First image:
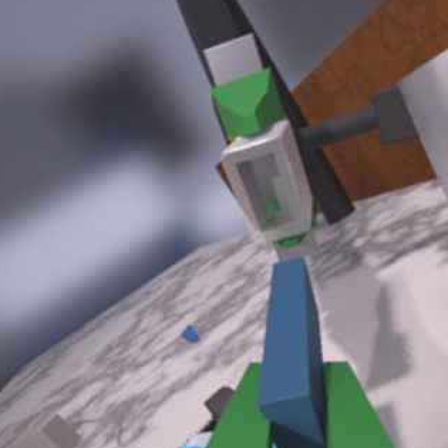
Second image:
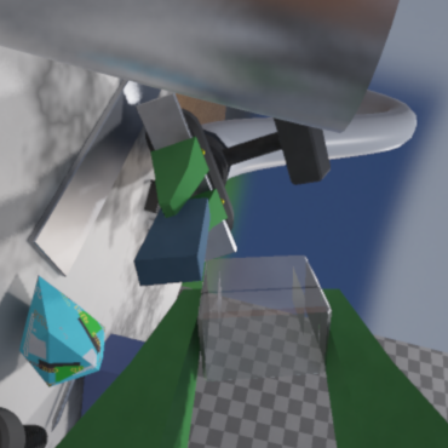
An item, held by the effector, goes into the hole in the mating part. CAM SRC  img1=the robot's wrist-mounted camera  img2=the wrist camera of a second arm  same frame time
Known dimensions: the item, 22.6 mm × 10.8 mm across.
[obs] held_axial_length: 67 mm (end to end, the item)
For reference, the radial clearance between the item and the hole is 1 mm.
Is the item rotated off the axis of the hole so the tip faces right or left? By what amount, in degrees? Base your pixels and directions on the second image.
1° right

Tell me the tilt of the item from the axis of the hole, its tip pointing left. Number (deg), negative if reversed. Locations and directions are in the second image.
-1

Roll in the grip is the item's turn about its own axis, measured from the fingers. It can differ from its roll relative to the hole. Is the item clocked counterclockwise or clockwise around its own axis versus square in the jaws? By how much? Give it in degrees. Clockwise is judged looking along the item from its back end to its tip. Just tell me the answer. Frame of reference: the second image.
14° counterclockwise

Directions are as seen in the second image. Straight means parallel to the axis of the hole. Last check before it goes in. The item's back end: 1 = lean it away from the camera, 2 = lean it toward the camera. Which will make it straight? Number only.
1

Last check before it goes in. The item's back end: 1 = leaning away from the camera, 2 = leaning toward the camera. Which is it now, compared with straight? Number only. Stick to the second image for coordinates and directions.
2

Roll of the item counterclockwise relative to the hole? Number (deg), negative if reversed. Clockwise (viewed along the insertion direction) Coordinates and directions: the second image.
-3
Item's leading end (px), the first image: [296, 288]
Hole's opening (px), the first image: [266, 194]
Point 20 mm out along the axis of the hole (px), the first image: [258, 215]
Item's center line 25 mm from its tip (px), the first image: [296, 328]
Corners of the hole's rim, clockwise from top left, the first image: [235, 164], [272, 152], [295, 223], [261, 232]
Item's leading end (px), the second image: [168, 271]
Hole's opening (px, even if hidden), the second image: [256, 285]
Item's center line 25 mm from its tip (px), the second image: [177, 242]
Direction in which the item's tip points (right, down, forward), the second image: [0.09, 0.45, -0.89]
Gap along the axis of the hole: 11.1 mm
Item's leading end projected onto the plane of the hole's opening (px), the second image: [162, 286]
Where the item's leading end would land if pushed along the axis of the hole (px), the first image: [298, 273]

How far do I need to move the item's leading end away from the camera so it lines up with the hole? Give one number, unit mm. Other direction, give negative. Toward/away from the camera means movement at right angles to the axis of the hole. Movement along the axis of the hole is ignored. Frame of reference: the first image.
-26.2
